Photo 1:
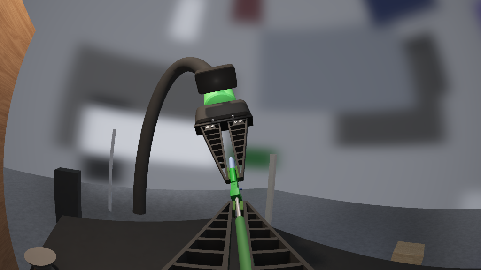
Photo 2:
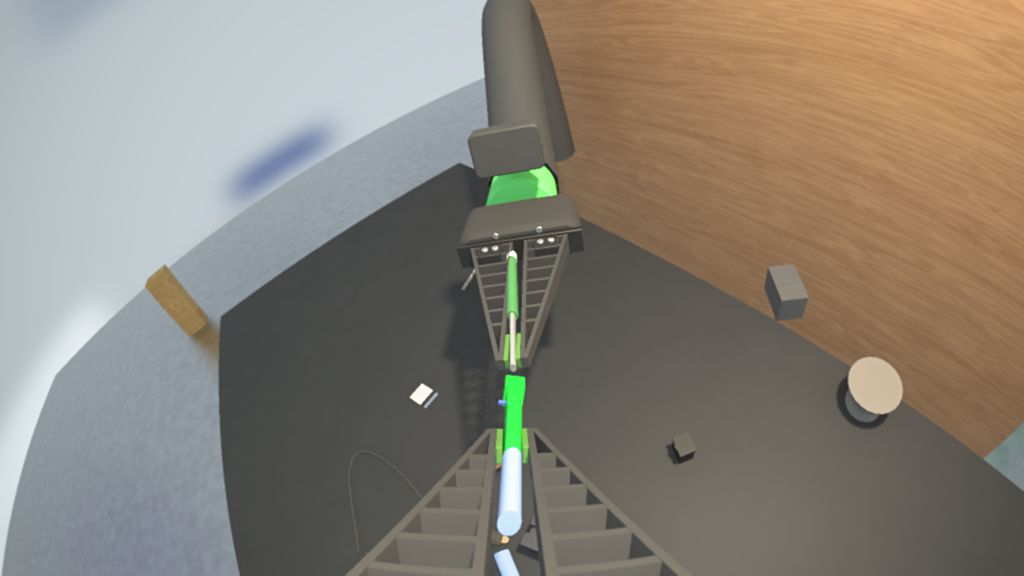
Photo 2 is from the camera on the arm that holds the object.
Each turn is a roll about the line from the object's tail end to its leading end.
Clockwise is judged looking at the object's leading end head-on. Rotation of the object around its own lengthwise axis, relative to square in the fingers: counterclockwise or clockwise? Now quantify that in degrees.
counterclockwise, 8°
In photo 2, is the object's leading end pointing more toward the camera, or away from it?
away
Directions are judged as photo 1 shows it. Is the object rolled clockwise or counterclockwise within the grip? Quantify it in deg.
counterclockwise, 8°
